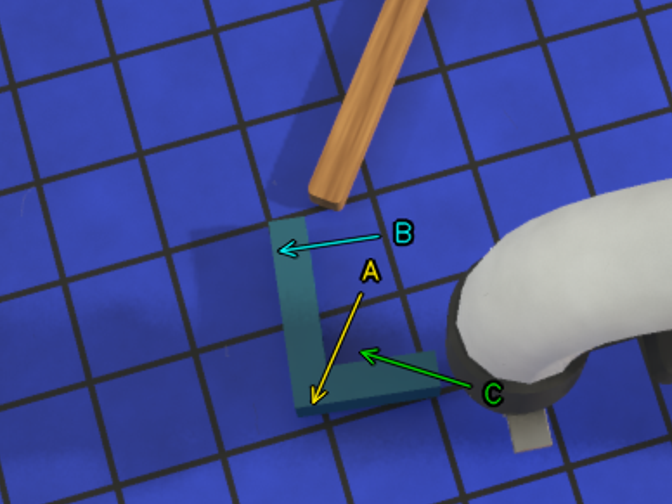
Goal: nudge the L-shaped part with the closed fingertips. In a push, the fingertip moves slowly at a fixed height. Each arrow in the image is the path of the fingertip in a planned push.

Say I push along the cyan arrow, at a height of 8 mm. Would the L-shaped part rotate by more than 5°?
Yes
